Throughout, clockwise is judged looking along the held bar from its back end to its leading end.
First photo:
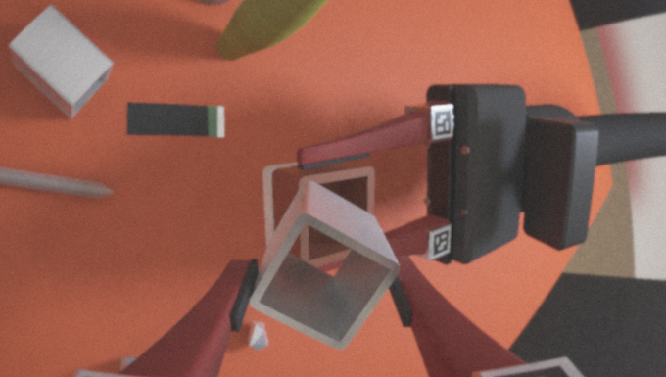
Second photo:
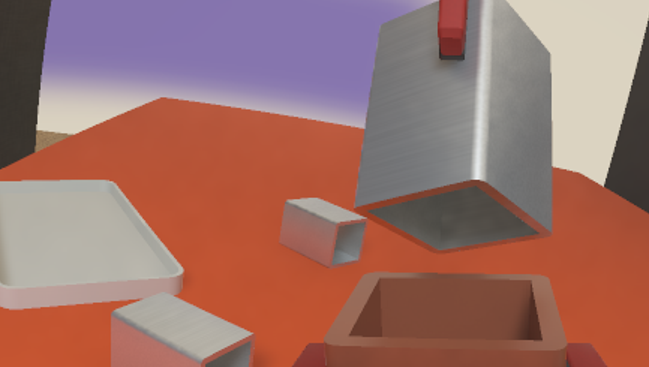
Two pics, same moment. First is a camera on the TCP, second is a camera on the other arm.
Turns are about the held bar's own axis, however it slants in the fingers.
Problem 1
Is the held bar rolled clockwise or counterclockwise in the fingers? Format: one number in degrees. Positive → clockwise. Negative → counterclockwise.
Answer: 31

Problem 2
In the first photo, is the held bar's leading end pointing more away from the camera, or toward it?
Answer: away
